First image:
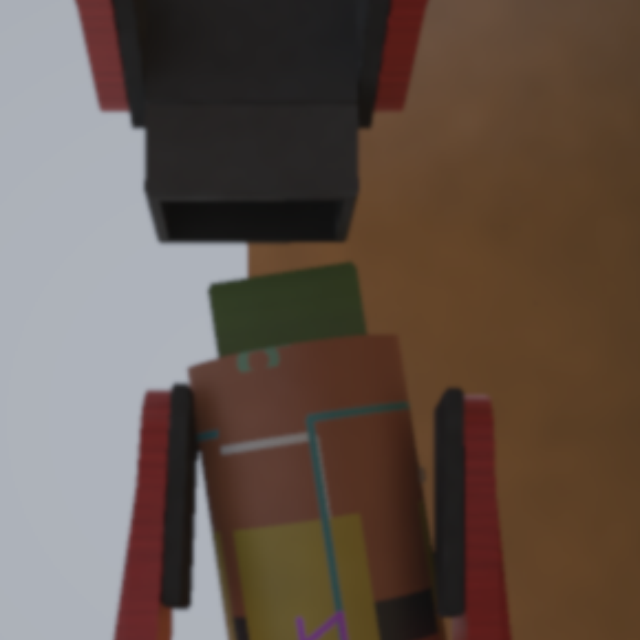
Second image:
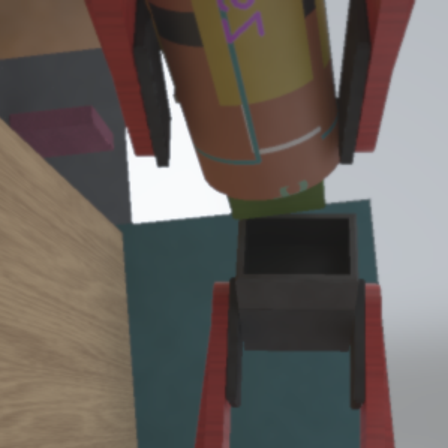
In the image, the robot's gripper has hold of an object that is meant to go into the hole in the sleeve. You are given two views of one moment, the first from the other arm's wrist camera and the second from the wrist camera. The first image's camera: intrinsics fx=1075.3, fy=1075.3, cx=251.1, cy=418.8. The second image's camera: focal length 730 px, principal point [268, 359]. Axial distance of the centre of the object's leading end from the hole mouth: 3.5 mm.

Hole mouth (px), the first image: [251, 221]
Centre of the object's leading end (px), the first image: [281, 279]
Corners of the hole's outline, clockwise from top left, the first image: [159, 200], [344, 200], [335, 240], [168, 240]
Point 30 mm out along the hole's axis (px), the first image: [252, 543]
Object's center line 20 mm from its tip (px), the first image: [311, 478]
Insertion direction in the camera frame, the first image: [0.00, -0.99, 0.17]
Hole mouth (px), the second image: [297, 245]
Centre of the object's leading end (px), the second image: [279, 195]
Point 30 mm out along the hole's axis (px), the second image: [298, 99]
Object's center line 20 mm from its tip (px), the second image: [255, 86]
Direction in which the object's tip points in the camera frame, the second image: [0.18, 0.55, 0.82]
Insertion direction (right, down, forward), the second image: [0.03, 0.44, 0.90]
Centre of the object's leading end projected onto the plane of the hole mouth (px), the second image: [279, 209]
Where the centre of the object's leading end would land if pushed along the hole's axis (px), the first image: [280, 246]
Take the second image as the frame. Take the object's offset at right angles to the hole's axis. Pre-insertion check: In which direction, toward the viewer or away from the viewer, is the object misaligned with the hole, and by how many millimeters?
Away from the viewer, 7.1 mm
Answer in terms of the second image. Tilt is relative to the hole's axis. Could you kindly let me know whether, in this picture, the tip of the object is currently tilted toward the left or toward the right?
The tip is tilted toward the right.
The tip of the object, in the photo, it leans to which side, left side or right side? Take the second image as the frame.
right
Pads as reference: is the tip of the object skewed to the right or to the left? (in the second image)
Right
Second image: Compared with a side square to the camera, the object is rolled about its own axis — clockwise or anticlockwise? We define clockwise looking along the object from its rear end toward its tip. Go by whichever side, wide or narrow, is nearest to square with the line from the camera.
Clockwise
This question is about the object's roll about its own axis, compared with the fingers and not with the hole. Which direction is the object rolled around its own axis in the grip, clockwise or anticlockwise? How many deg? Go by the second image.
1.7 deg clockwise
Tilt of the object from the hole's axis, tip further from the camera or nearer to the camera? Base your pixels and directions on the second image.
Nearer
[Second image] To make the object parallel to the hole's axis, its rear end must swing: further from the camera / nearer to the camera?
Nearer
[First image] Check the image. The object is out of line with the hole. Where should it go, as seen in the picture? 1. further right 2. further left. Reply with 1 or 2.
2
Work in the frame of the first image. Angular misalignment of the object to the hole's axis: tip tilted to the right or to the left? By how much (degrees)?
8.5 deg left
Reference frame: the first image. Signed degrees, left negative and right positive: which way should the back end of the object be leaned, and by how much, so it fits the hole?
-8.5°
